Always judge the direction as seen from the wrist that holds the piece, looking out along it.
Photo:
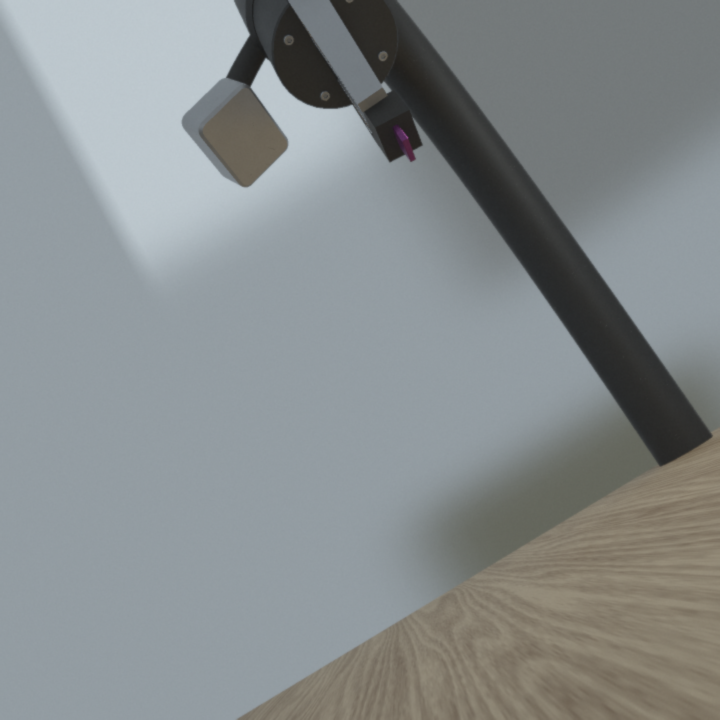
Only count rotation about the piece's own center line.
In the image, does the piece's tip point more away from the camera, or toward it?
toward
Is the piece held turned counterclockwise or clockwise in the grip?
counterclockwise
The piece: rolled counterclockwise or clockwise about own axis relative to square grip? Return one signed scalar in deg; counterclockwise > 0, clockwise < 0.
7.9
